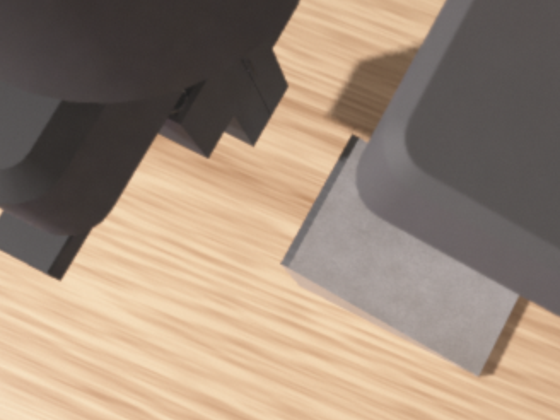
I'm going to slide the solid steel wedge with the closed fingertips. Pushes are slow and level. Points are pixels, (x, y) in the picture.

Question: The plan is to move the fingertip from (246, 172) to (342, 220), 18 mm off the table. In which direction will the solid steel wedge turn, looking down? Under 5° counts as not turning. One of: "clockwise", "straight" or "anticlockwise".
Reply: straight
